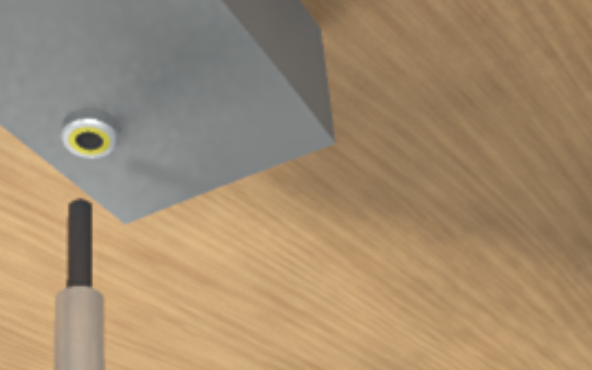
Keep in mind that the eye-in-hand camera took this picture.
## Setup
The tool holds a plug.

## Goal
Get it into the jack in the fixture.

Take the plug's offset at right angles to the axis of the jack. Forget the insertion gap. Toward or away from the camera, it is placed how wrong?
Too far away from the camera
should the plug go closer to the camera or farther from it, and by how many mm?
closer to the camera, 5 mm
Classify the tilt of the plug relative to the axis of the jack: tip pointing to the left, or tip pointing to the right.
left
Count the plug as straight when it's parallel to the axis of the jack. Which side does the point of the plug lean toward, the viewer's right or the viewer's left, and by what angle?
The viewer's left, 5°
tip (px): (80, 203)
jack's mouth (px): (89, 140)
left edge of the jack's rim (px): (75, 139)
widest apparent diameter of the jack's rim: 29 px
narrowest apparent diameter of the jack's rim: 19 px
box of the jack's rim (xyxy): [74, 131, 103, 150]
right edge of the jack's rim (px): (103, 142)
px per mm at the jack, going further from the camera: 4.0
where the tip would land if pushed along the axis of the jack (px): (85, 160)
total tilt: 5 degrees
